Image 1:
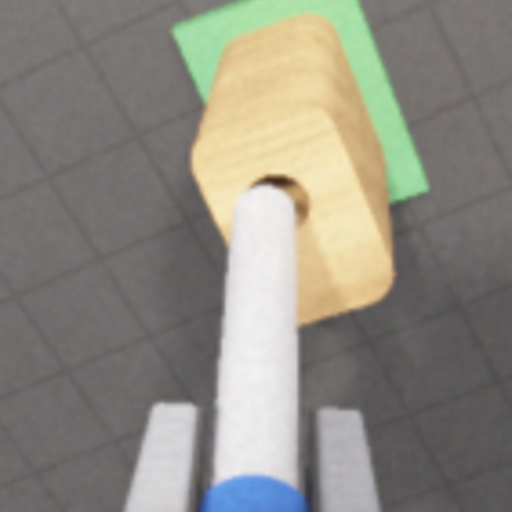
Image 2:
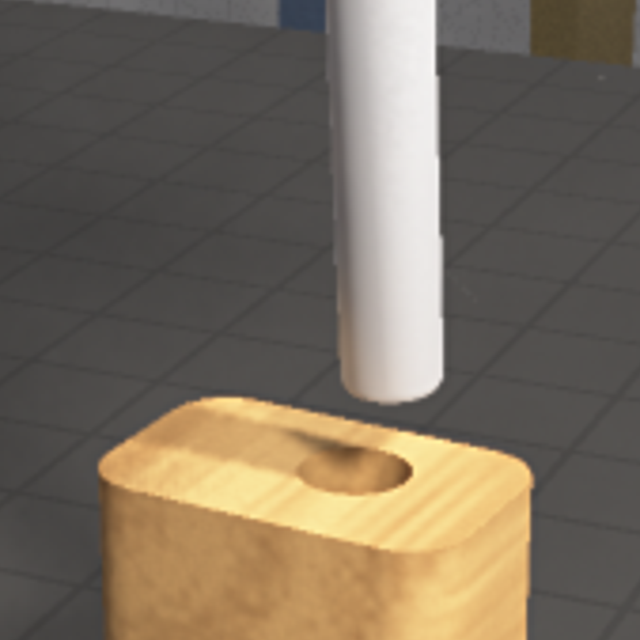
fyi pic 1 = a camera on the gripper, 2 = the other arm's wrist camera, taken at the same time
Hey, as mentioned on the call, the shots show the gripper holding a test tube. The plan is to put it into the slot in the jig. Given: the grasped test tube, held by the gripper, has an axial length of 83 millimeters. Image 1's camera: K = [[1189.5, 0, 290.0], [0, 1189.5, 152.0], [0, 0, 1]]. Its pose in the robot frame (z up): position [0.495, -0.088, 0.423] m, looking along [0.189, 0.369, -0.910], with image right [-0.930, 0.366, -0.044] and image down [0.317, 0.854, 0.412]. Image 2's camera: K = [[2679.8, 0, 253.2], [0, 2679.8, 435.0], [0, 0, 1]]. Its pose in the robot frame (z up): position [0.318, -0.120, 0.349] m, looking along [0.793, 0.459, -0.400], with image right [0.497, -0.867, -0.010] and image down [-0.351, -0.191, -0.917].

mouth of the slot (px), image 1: (277, 204)
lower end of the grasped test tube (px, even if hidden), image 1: (264, 211)
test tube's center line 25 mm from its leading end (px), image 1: (261, 290)
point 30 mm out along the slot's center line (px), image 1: (266, 292)
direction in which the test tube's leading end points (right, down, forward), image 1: [0.00, -0.42, 0.91]
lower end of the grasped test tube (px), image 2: (392, 383)
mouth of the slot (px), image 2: (354, 470)
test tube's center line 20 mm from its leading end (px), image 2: (386, 195)
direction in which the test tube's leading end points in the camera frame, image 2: [0.05, 0.91, 0.42]
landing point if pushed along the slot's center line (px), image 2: (391, 478)
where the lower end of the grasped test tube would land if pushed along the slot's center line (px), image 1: (268, 184)
